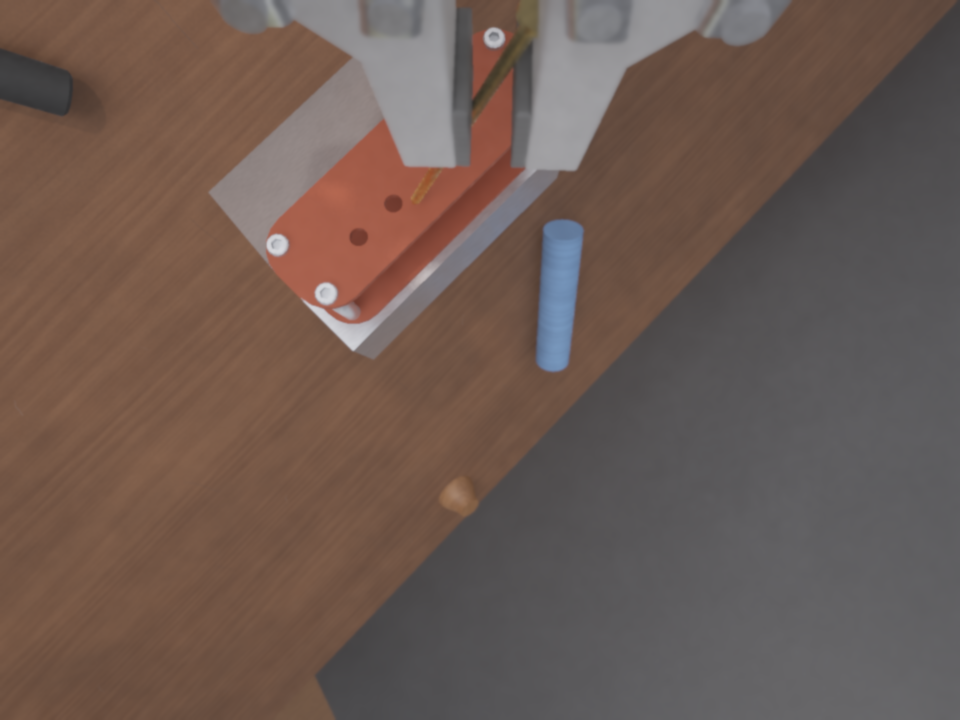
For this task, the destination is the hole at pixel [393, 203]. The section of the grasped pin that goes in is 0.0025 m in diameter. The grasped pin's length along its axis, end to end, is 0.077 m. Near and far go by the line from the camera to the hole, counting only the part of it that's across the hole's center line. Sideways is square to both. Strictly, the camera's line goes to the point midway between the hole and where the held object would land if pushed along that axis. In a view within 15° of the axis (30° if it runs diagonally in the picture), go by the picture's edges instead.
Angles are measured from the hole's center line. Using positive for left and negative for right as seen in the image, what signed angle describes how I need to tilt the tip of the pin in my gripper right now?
-17.2°
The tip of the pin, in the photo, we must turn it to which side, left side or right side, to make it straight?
right
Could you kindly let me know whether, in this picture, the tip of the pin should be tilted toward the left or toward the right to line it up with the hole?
The tip should be tilted toward the right.
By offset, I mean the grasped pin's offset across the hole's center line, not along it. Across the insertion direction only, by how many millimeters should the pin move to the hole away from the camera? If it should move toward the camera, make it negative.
+2.1 mm
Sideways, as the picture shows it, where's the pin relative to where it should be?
Too far right
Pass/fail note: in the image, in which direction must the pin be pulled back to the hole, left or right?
Left
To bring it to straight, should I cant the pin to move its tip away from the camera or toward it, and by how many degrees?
Tip toward the camera, 8.9°
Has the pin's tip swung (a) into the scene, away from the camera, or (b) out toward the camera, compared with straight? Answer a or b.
a
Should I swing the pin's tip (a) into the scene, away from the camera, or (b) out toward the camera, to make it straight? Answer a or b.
b
